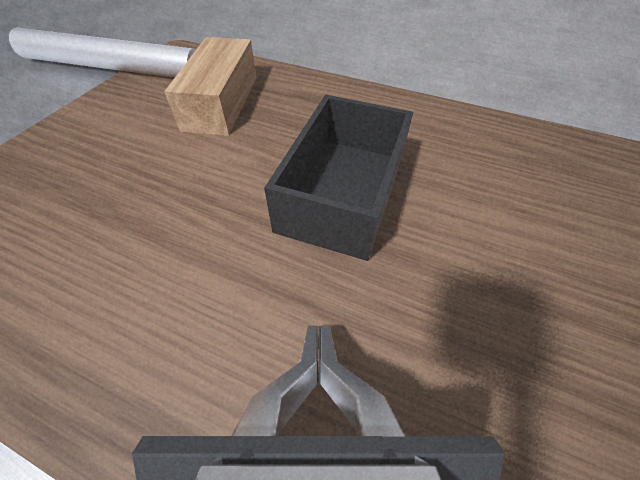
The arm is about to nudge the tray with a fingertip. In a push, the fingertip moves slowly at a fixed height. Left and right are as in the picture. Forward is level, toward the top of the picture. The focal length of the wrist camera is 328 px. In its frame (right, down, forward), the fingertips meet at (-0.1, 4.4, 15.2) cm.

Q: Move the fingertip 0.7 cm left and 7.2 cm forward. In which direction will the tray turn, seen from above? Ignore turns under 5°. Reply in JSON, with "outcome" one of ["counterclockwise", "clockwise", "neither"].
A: {"outcome": "clockwise"}

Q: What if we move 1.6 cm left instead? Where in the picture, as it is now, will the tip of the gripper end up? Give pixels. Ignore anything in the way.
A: (284, 335)

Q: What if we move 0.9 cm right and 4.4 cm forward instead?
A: (335, 257)

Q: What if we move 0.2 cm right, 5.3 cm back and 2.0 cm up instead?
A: (324, 476)

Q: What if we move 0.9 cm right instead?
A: (337, 335)

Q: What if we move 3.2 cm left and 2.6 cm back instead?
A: (241, 397)

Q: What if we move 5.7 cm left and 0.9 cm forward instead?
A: (199, 318)

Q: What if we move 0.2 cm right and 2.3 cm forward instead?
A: (323, 290)
